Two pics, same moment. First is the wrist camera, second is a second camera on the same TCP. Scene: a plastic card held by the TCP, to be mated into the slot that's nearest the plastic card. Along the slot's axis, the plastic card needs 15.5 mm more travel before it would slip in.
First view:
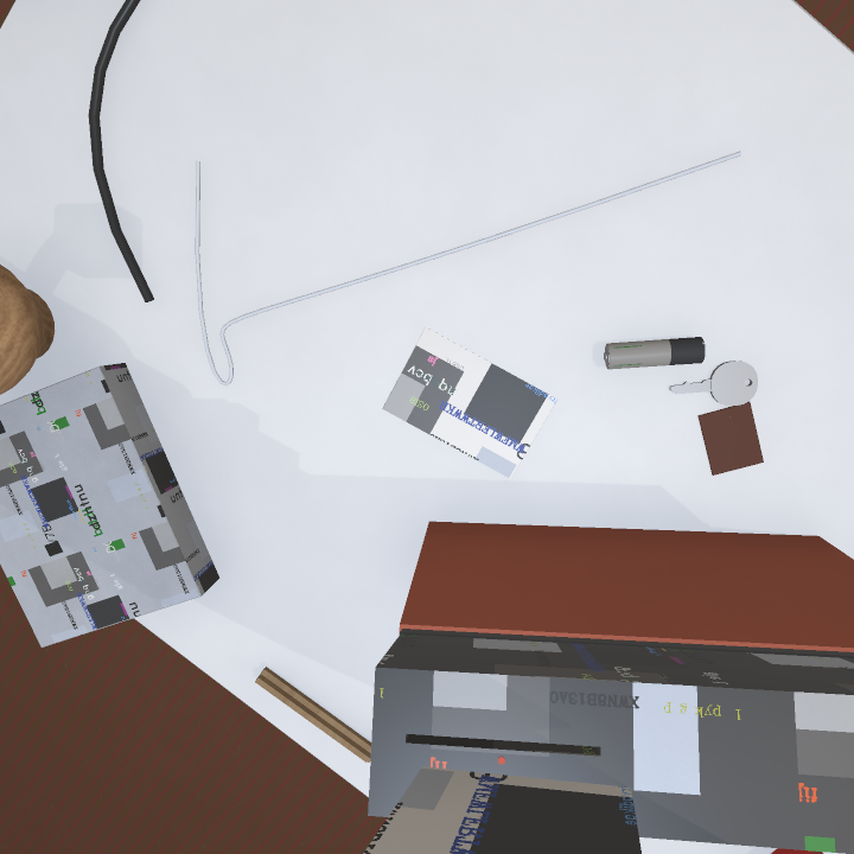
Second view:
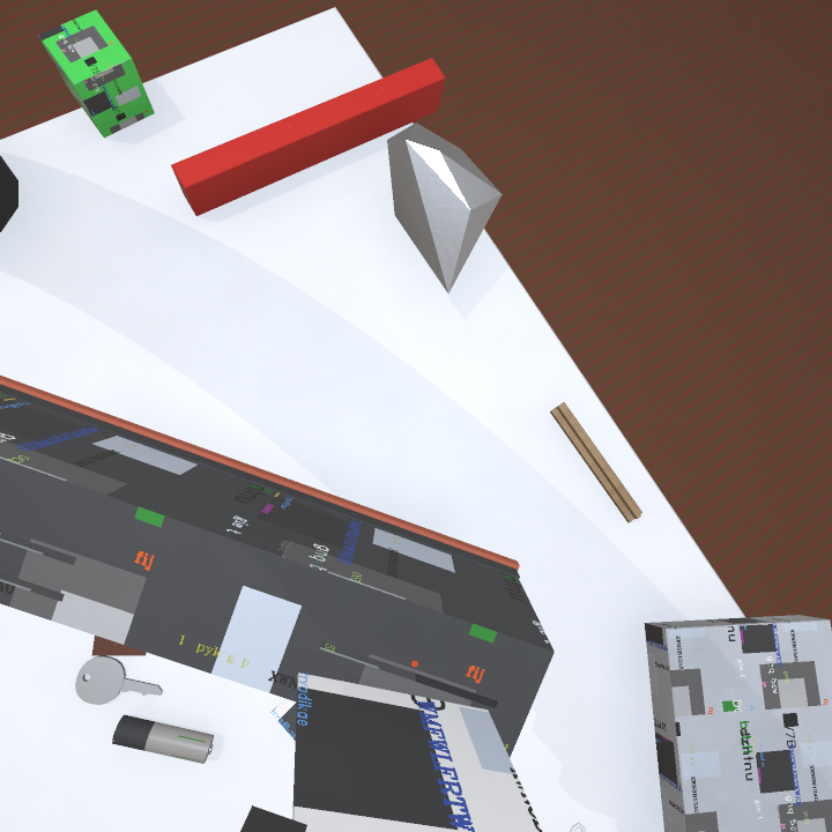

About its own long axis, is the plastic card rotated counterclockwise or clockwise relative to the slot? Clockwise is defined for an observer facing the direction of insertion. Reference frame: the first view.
Counterclockwise

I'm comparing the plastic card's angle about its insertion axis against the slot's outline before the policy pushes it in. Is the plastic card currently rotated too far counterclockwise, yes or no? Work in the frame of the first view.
Yes.

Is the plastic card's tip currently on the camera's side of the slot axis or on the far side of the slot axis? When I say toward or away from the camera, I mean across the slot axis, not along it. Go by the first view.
Far side

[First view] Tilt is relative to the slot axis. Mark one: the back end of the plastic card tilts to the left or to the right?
left

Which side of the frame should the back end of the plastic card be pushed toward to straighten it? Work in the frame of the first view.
Right
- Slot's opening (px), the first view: [501, 744]
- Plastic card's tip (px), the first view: [522, 778]
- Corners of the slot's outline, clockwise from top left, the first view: [406, 733], [600, 746], [600, 756], [405, 742]
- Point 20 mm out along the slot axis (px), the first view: [504, 772]
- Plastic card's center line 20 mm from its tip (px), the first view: [513, 813]
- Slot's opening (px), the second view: [409, 675]
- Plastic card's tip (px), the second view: [396, 693]
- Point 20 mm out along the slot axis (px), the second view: [410, 717]
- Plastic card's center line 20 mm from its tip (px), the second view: [408, 745]
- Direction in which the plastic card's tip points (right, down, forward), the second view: [-0.18, -0.16, 0.97]
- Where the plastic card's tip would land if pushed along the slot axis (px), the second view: [397, 662]
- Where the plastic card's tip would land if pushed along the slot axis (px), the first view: [519, 755]
